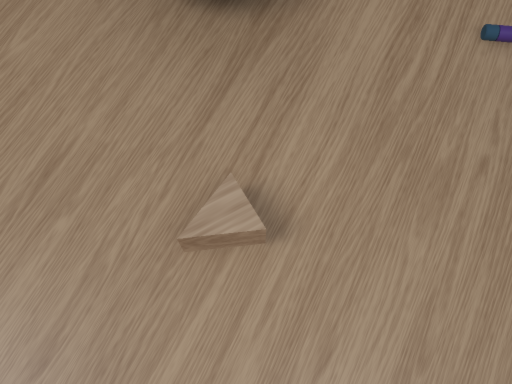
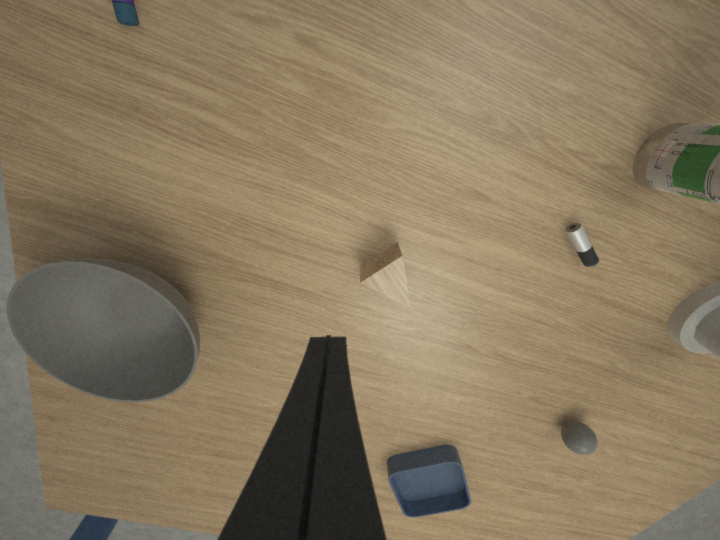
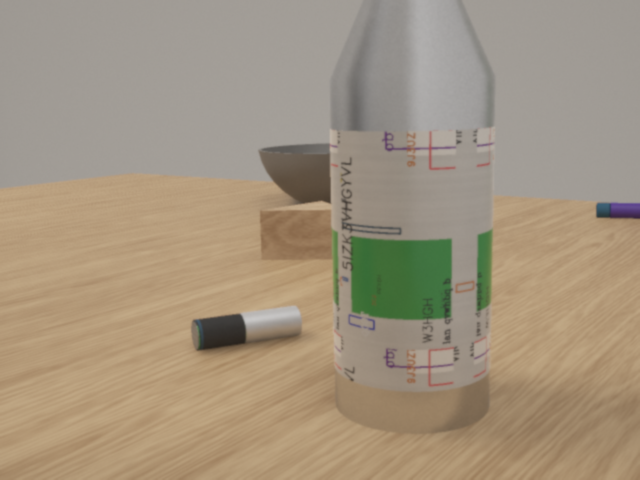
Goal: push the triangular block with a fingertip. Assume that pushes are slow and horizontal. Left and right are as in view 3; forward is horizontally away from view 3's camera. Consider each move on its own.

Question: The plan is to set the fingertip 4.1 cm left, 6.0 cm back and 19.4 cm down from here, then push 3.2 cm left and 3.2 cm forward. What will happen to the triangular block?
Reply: It slides, and turns counterclockwise by about 30° (seen from above).

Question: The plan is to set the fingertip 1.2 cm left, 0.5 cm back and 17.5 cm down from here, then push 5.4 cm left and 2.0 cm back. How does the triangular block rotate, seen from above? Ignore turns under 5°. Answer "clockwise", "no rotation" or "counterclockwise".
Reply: no rotation
